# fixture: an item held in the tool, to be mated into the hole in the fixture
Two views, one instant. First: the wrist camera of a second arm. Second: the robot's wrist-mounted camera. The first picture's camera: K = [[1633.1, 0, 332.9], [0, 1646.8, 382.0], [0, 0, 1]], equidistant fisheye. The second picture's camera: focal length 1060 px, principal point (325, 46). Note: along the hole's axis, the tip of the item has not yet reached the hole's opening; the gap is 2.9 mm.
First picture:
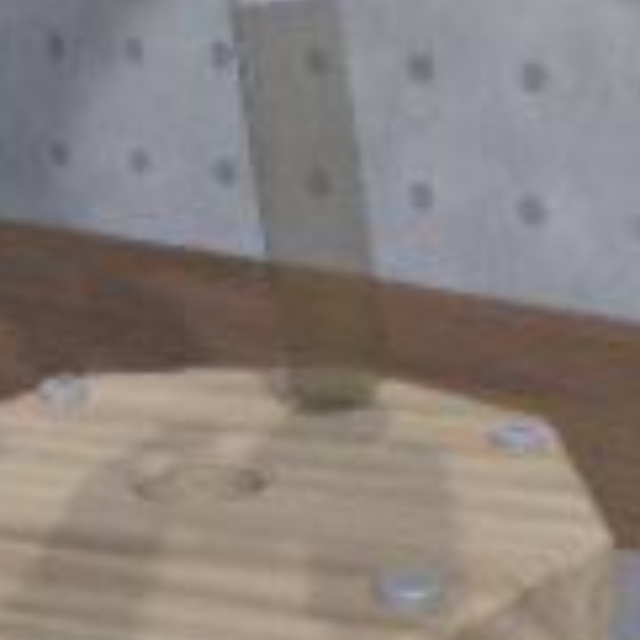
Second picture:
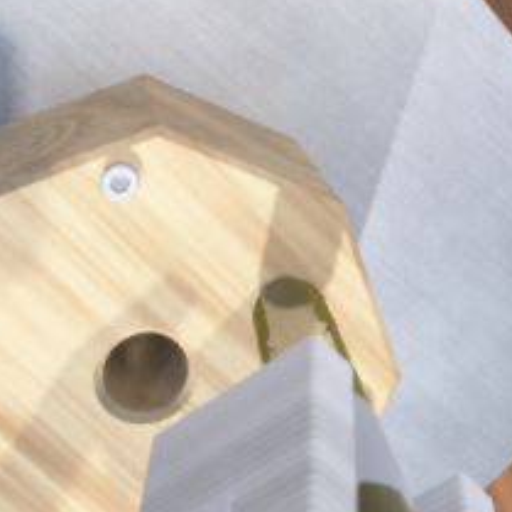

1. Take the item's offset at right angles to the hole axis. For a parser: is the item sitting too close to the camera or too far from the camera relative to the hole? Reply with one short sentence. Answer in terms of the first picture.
It is too far from the camera.
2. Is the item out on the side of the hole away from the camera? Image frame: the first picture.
Yes
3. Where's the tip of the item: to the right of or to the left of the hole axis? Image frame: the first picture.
right
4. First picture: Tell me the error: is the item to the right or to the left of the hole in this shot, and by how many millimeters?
To the right, 15 millimeters
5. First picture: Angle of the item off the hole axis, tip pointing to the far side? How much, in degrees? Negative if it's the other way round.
-3
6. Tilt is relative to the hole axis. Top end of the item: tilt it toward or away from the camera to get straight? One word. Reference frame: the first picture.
toward
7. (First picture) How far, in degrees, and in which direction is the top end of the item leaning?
7° to the left
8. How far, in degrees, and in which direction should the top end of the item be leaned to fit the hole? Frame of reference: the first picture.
7° to the right
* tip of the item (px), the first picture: (338, 387)
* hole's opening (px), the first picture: (198, 475)
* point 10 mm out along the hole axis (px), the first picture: (194, 381)
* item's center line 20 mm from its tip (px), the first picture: (313, 212)
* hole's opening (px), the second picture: (146, 376)
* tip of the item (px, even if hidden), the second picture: (290, 313)
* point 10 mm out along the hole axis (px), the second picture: (150, 408)
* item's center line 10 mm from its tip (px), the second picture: (297, 336)
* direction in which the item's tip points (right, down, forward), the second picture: [-0.14, -0.08, 0.99]
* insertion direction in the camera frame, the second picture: [-0.22, -0.17, 0.96]
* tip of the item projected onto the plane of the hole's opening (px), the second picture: (286, 305)
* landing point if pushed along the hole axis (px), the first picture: (339, 412)
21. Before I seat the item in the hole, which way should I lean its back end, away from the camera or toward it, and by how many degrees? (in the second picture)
Away from the camera, by 7 degrees.
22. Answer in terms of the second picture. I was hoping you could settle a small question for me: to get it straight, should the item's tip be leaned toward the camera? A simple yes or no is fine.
Yes
